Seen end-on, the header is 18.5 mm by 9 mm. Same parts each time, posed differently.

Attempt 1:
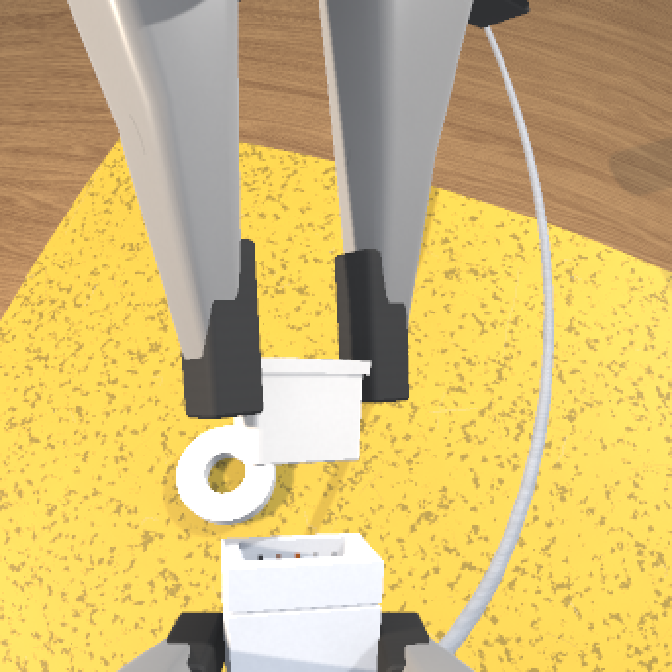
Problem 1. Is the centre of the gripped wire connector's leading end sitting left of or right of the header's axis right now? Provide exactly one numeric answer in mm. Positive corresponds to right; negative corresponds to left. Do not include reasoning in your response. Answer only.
-1

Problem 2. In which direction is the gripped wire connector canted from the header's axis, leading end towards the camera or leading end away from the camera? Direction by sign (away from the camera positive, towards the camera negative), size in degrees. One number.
-2
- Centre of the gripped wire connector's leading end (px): (296, 458)
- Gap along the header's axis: 14 mm

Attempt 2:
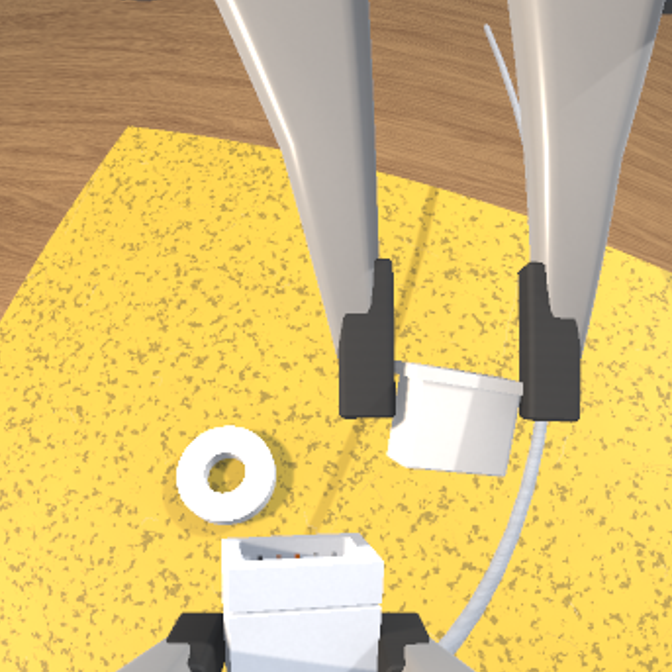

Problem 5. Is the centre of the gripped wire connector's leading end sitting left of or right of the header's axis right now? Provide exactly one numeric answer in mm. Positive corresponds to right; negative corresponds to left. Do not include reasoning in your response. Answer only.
23

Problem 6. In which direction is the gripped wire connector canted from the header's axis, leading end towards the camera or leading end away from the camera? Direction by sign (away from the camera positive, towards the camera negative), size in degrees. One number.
-1
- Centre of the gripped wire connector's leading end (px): (446, 466)
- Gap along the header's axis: 13 mm

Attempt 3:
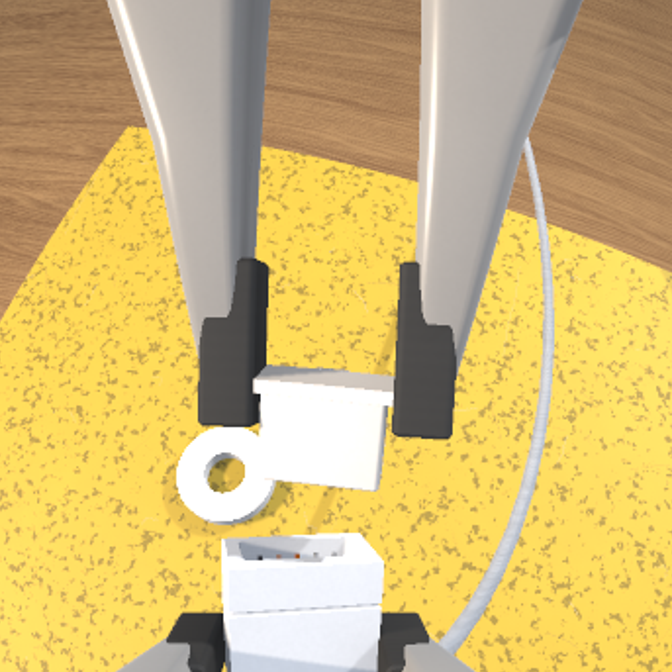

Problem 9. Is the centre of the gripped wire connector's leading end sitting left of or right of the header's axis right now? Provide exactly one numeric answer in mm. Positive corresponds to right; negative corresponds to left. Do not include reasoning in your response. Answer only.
3

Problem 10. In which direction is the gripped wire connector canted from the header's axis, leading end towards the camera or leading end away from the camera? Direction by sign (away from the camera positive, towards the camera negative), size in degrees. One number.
11
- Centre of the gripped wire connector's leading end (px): (321, 475)
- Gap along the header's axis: 12 mm

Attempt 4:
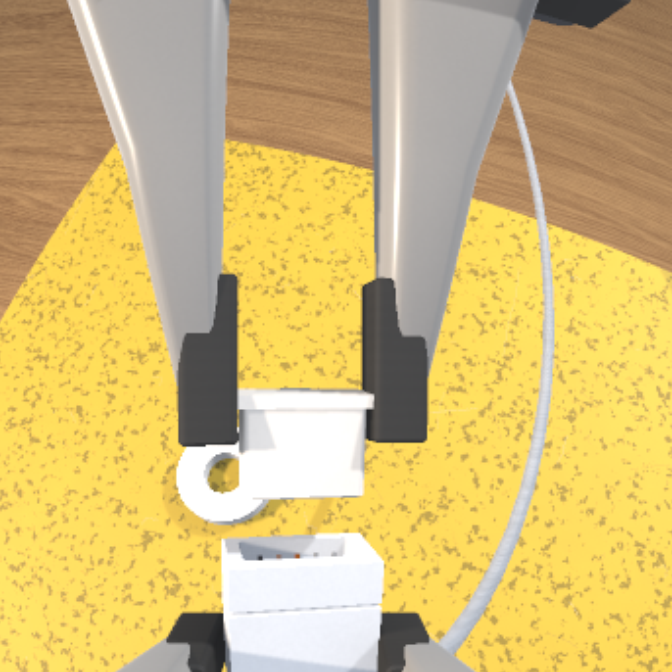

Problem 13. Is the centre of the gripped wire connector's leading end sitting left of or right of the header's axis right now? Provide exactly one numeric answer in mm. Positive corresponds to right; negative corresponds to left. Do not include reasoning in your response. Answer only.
0

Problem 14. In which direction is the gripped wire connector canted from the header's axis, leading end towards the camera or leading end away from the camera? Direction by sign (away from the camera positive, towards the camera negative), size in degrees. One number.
0
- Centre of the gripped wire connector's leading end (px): (300, 492)
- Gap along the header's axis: 9 mm

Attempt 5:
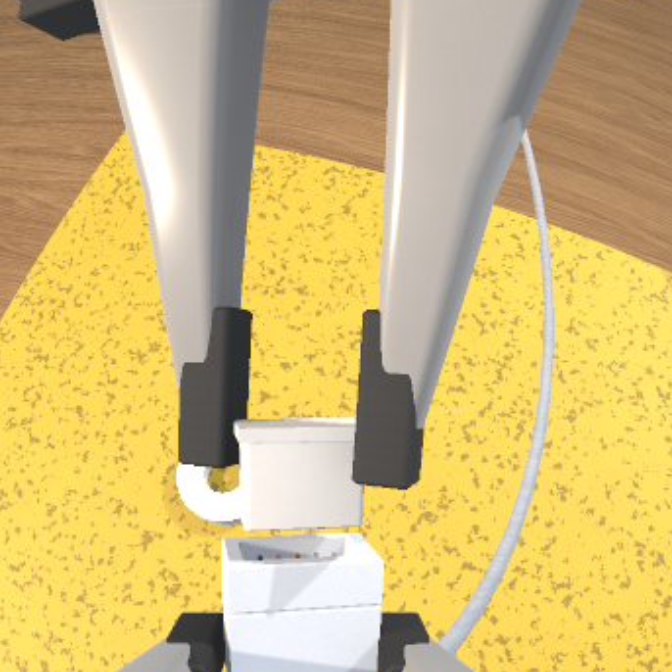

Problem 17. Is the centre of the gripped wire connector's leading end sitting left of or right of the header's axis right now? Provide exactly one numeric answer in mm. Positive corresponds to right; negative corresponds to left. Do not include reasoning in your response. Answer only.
0

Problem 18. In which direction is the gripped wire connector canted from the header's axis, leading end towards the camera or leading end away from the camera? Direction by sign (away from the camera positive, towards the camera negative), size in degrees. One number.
0
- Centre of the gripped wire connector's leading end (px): (300, 521)
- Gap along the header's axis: 4 mm
